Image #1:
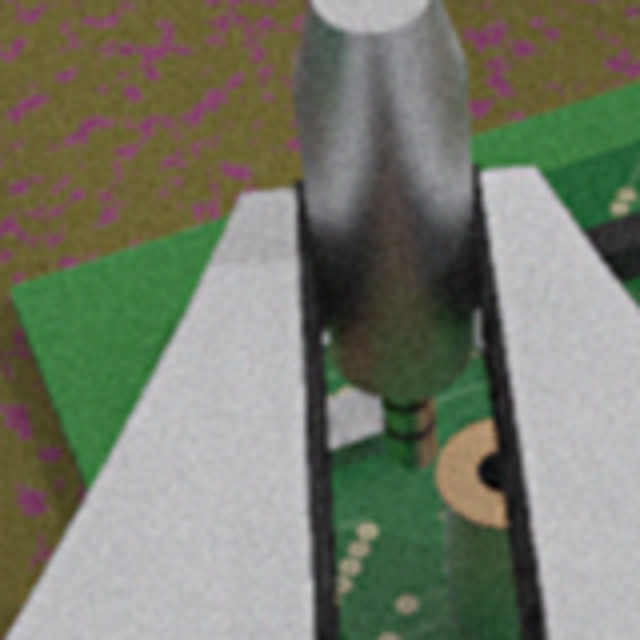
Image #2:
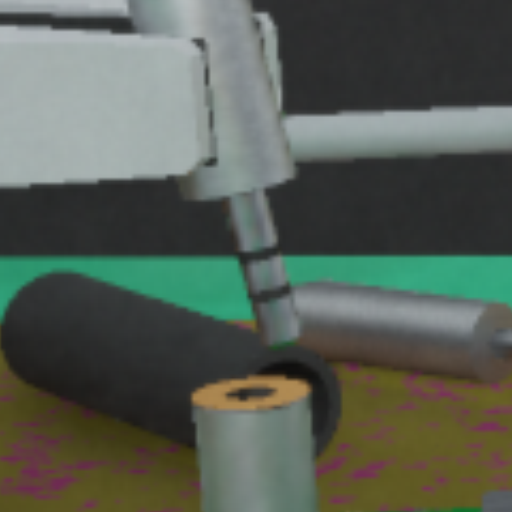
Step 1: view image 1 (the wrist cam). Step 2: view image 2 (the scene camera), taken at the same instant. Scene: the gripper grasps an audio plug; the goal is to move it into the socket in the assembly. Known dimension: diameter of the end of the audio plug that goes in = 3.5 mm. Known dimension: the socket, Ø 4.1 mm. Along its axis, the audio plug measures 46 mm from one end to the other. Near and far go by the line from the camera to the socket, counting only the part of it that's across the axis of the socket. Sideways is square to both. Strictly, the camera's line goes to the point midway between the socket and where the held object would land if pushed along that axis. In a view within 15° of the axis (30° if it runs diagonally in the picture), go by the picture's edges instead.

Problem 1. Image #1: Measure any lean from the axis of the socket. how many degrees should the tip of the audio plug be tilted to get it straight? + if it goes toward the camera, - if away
+11°
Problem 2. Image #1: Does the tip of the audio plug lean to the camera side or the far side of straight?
It leans to the far side, by 11°.
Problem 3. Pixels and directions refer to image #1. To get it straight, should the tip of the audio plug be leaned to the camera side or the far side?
Lean it 11° to the camera side.
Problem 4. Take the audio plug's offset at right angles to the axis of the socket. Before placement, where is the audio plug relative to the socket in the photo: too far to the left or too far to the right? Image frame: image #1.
It's too far to the left.
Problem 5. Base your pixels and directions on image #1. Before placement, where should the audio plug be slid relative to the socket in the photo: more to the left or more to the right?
It should be slid more to the right.
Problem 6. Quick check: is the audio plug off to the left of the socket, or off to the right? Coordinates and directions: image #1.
It's off to the left.
